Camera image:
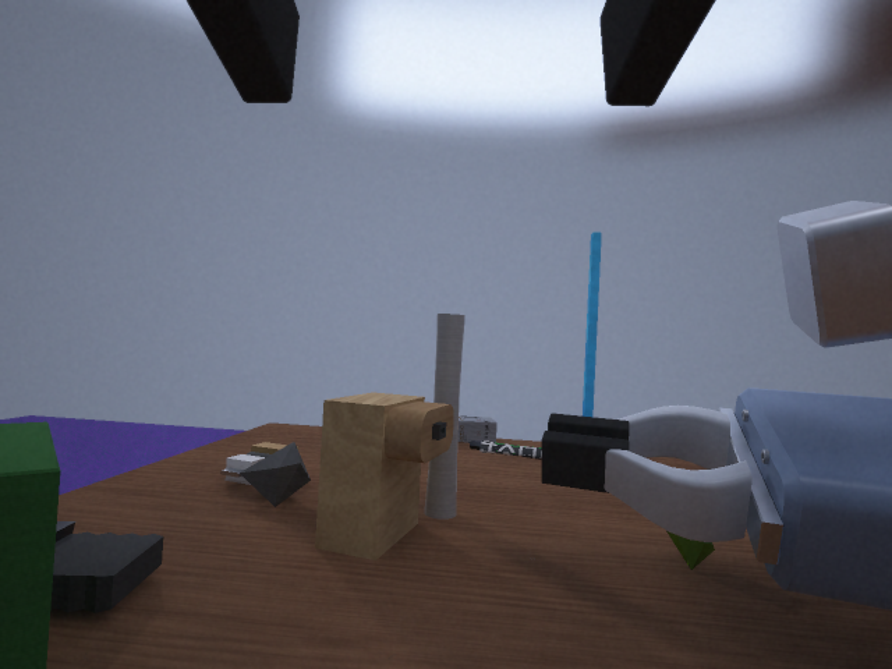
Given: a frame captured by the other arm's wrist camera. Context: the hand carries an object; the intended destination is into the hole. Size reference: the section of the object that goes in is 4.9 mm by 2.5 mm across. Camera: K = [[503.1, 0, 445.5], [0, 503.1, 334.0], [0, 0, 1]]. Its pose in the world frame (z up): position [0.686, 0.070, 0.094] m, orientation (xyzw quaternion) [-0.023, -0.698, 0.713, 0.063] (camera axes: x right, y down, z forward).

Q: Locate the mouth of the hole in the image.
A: (443, 431)
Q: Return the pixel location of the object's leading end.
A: (470, 444)
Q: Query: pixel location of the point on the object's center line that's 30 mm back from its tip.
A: (537, 453)
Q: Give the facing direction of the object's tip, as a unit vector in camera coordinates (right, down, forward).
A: [-0.97, -0.07, 0.24]
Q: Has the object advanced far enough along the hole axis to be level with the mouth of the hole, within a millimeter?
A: No
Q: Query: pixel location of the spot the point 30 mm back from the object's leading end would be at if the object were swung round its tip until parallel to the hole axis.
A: (537, 452)
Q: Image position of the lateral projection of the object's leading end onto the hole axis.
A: (471, 434)
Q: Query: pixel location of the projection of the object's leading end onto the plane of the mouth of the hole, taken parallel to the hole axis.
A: (441, 441)
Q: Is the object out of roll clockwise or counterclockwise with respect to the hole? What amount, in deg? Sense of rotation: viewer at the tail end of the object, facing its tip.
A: Unclear from this view: somewhere between 16° clockwise and 42° counterclockwise. I'd look again from closer, or from another side.
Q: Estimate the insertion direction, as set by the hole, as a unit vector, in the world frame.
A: [0.91, -0.42, 0.00]
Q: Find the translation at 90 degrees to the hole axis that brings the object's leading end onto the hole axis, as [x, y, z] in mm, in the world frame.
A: [-0.6, -1.2, 4.5]
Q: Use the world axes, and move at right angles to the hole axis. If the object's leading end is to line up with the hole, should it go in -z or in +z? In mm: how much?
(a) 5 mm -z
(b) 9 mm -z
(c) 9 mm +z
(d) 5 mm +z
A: d
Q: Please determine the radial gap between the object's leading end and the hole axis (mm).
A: 5 mm
